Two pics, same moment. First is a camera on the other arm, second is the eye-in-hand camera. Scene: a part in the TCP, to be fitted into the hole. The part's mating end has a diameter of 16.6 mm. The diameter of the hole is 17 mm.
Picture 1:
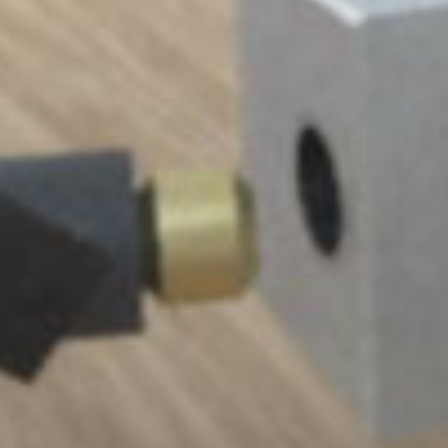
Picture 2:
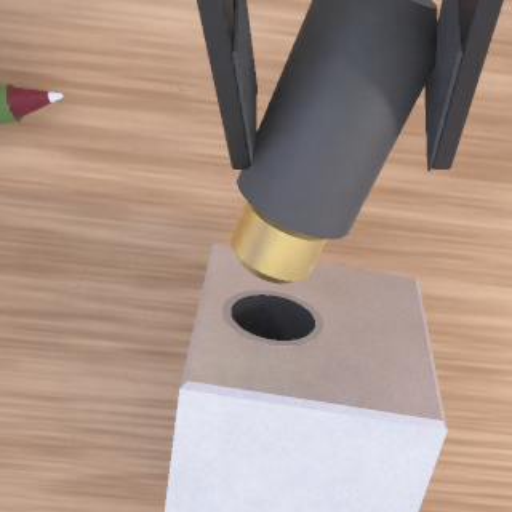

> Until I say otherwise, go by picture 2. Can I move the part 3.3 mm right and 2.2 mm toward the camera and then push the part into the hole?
Not yet. Swing the part's rear end 13° left, pivoting on its tip. Then make that move, and guide it straight in.
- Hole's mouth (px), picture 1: (318, 190)
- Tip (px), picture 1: (254, 230)
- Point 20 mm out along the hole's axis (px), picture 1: (164, 218)
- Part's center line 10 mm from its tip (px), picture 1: (171, 237)
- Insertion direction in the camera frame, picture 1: [0.92, -0.14, 0.38]
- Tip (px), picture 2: (265, 265)
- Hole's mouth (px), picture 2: (273, 317)
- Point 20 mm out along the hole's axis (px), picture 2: (290, 225)
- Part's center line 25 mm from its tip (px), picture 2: (319, 151)
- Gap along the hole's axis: 9.7 mm
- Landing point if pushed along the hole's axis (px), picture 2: (258, 308)
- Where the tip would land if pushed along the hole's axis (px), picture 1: (328, 216)
